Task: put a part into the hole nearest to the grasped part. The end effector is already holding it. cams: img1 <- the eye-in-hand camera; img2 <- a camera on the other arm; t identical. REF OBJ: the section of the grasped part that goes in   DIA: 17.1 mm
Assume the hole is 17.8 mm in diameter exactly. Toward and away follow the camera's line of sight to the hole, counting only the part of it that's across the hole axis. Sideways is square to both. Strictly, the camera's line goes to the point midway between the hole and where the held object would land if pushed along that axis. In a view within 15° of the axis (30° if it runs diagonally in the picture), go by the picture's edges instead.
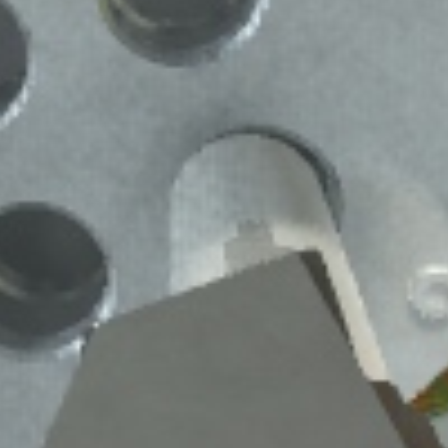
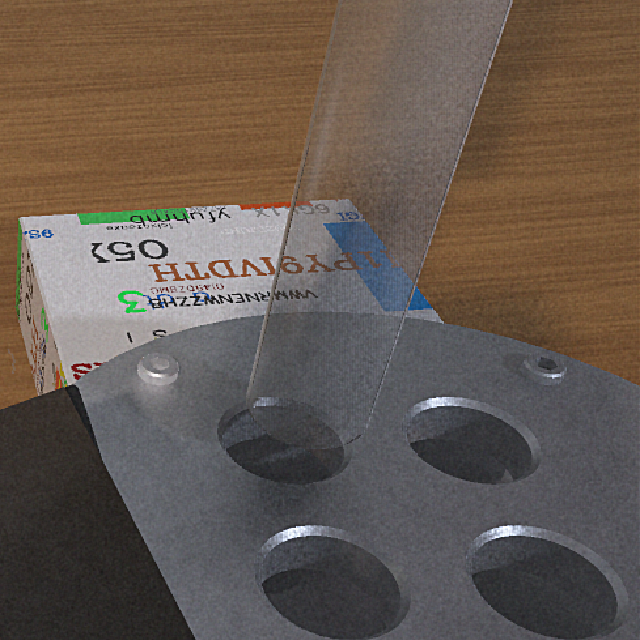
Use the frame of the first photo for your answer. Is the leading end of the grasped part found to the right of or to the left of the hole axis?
left

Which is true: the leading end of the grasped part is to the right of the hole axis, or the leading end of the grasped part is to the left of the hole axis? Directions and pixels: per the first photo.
left

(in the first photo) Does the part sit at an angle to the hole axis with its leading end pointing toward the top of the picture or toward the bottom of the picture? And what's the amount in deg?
0°

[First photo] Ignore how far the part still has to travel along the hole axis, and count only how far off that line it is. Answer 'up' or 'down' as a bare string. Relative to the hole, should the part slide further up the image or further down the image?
down

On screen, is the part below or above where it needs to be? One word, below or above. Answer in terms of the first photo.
above
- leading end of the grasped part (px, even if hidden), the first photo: (246, 207)
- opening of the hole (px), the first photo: (259, 208)
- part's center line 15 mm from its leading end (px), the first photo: (252, 242)
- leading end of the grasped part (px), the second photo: (305, 413)
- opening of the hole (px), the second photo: (284, 438)
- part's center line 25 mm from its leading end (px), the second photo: (348, 262)
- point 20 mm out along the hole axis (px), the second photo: (314, 328)
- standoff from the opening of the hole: 7 mm
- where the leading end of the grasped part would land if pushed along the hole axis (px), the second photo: (295, 448)
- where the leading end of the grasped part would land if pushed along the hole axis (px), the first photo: (243, 193)

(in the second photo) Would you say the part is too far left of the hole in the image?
No

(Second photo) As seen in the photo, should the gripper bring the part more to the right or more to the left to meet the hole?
It should bring it more to the left.
